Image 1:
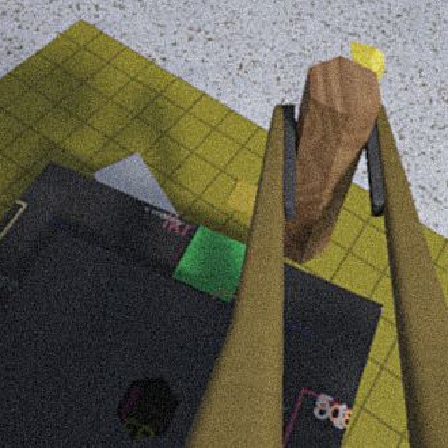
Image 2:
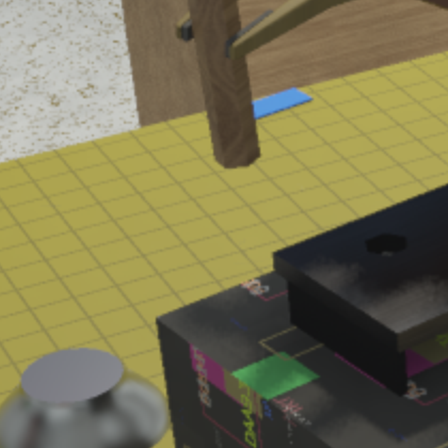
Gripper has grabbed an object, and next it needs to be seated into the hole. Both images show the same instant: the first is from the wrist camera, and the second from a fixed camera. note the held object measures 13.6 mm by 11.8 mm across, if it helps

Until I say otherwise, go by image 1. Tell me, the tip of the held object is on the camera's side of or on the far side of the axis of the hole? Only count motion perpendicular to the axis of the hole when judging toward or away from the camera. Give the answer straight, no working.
Far side
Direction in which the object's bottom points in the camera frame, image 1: [-0.15, 0.67, 0.73]
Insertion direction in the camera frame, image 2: [0.05, 0.78, 0.62]
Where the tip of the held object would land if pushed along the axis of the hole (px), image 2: [249, 262]
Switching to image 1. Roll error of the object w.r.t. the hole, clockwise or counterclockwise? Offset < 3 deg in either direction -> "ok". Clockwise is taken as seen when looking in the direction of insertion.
Counterclockwise
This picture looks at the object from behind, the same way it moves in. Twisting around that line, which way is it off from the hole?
Counterclockwise.
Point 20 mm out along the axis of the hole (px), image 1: [142, 384]
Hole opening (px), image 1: [148, 407]
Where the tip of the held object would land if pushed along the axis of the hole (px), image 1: [282, 294]
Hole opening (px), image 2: [386, 244]
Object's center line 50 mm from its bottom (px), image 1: [342, 91]
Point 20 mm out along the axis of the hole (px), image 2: [383, 184]
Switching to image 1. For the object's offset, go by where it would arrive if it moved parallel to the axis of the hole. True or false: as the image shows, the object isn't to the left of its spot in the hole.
True
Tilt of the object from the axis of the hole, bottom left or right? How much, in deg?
Left, 1 deg
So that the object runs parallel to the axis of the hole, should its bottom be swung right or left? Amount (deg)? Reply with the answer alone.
Right, 1 deg
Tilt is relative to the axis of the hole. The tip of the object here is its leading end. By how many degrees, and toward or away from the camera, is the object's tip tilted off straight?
3 degrees, toward the camera.
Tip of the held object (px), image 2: [237, 158]
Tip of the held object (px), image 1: [299, 237]
